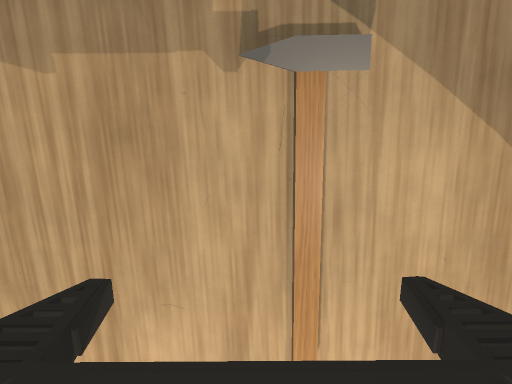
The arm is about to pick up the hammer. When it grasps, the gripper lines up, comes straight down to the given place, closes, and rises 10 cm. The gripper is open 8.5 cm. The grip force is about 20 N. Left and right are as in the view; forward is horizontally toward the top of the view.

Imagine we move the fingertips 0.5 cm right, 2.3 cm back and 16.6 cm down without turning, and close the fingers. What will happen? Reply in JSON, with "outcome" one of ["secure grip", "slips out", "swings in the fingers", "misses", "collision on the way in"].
{"outcome": "swings in the fingers"}
